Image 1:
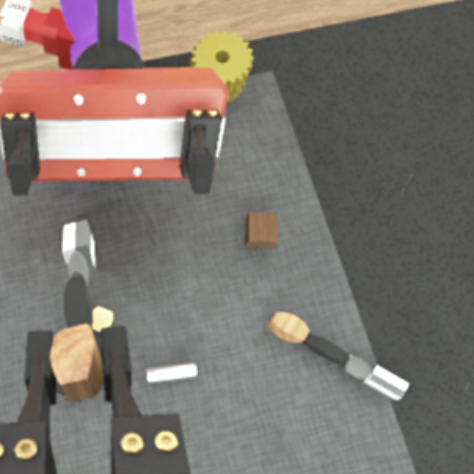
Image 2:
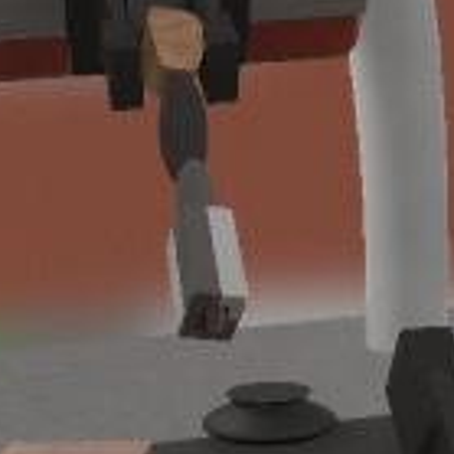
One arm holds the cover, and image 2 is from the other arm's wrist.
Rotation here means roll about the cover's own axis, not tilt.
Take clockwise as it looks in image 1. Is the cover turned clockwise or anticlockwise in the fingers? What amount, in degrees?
13.6 degrees anticlockwise
